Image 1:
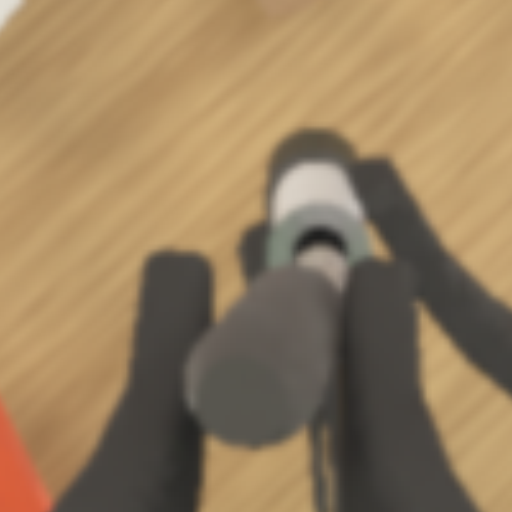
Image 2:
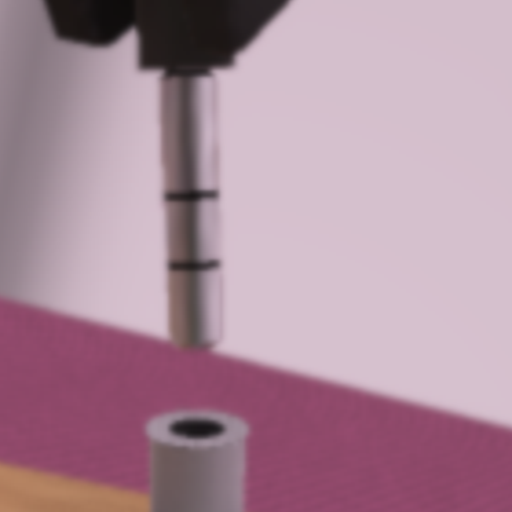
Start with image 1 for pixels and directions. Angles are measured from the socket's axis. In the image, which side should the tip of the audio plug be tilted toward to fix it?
Left

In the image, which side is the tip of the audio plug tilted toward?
Right

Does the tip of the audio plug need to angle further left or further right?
Further left

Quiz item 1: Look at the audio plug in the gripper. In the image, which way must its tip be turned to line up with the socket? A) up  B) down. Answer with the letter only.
A

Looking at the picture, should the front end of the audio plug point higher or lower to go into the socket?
higher
